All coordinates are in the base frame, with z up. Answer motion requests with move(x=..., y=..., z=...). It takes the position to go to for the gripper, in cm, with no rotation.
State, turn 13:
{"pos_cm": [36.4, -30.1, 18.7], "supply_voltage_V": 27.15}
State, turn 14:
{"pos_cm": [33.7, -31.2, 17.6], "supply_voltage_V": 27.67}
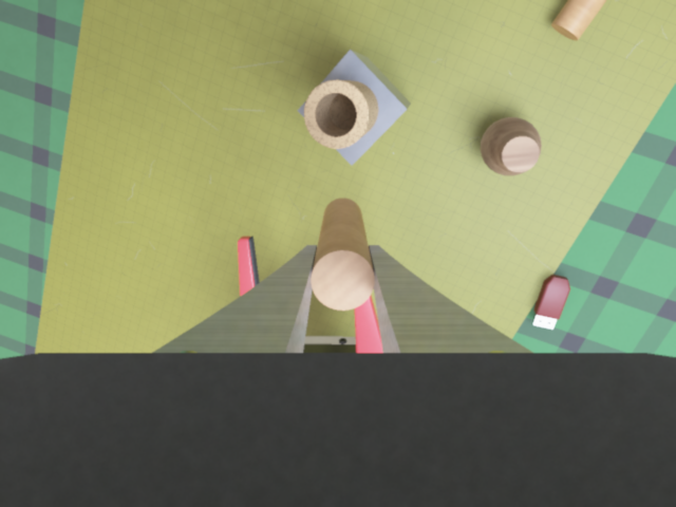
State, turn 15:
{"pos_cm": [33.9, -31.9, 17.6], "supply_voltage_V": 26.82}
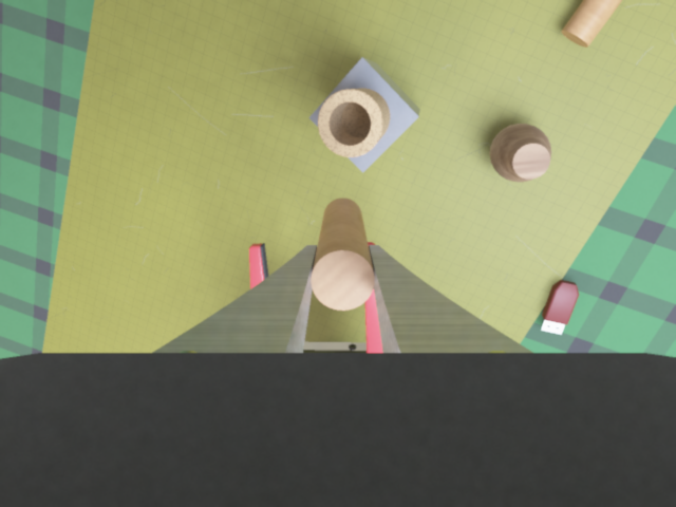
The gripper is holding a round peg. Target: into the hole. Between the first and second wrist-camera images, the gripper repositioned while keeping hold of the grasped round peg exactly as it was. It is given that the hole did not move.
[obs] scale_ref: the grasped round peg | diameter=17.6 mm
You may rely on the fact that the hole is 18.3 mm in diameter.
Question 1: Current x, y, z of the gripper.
[33.9, -31.9, 17.6]

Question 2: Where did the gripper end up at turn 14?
[33.7, -31.2, 17.6]
